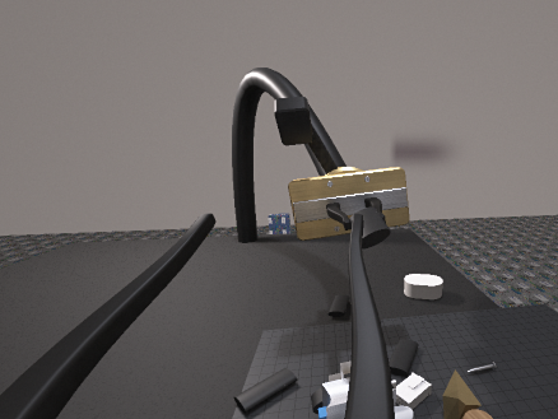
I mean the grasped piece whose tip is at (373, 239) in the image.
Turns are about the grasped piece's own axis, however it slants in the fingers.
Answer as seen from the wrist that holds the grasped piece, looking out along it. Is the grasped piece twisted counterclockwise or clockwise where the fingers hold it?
clockwise

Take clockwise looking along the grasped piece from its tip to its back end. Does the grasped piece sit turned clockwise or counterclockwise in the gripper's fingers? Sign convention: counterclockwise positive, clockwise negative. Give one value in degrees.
19

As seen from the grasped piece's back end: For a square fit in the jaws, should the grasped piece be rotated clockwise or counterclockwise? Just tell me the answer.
counterclockwise

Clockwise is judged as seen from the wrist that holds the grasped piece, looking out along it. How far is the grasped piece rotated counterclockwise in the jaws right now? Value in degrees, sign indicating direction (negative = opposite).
-19
